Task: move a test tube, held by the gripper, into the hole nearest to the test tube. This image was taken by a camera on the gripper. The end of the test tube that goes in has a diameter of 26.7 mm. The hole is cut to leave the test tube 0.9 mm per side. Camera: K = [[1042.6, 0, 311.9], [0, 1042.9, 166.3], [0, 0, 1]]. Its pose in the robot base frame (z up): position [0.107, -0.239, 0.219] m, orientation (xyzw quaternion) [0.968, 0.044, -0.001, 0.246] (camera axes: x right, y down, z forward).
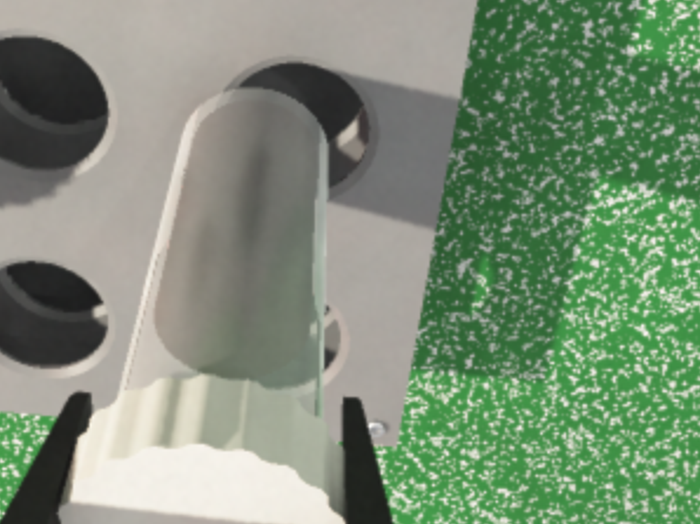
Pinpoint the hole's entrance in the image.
(295, 133)
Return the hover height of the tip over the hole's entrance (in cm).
1.0
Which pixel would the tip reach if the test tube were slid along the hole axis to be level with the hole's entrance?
(258, 124)
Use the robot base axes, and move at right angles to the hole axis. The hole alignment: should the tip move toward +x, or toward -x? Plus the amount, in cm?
0.7 cm +x
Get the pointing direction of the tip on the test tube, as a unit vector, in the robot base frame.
[-0.01, 0.08, -1.00]
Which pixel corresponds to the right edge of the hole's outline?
(368, 142)
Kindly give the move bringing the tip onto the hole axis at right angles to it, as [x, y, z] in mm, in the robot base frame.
[7.1, -1.4, 0.0]
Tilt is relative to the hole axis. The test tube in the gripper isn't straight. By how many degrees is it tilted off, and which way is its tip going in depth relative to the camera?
4°, tip toward the camera
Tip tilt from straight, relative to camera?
4° toward the camera.
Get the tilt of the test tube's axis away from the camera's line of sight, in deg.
32
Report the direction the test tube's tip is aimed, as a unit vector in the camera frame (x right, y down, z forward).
[0.02, -0.54, 0.84]
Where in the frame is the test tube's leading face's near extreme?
(261, 92)
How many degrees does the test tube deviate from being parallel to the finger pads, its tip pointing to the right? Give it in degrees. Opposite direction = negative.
1
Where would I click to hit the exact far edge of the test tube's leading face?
(249, 202)
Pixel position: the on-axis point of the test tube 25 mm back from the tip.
(244, 231)
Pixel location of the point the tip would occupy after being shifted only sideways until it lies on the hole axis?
(293, 159)
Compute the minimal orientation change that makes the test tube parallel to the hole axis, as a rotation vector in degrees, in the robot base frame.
[-4, 0, 0]
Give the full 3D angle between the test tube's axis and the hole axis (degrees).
4
